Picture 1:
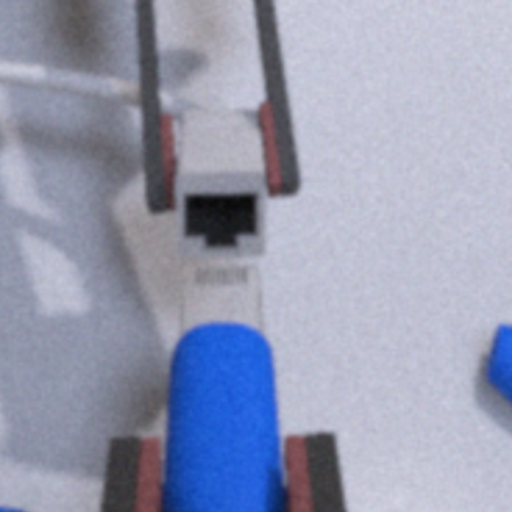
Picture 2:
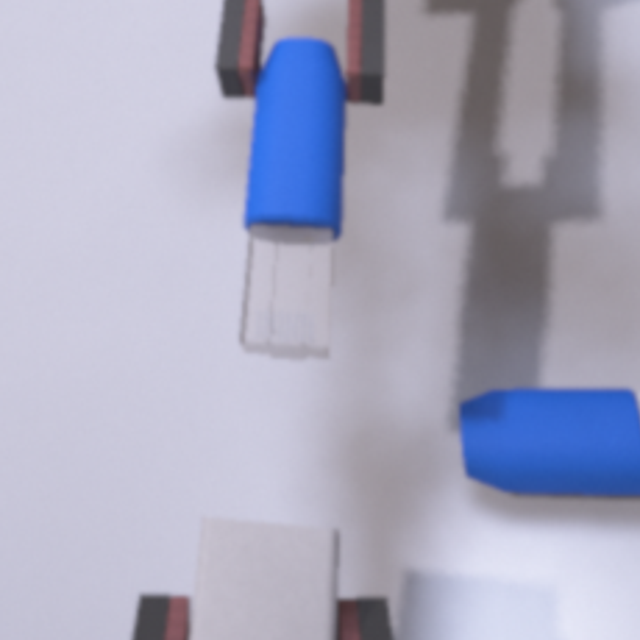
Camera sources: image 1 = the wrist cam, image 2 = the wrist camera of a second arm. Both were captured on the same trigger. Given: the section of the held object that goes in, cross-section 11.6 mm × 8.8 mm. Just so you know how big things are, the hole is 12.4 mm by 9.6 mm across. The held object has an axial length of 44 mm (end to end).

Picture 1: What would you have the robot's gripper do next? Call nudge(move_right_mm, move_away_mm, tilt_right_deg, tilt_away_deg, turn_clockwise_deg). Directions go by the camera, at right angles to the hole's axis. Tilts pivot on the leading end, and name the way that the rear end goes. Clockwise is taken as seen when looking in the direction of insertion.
nudge(0.0, 0.0, 0, 0, 0)
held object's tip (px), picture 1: (221, 287)
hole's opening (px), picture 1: (220, 214)
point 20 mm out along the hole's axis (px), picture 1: (221, 294)
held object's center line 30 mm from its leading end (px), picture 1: (222, 458)
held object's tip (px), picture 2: (284, 351)
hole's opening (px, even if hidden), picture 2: (273, 527)
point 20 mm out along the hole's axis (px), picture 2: (285, 339)
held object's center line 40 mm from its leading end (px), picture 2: (302, 70)
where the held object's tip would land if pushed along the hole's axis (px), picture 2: (273, 527)
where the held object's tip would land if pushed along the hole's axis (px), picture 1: (220, 214)
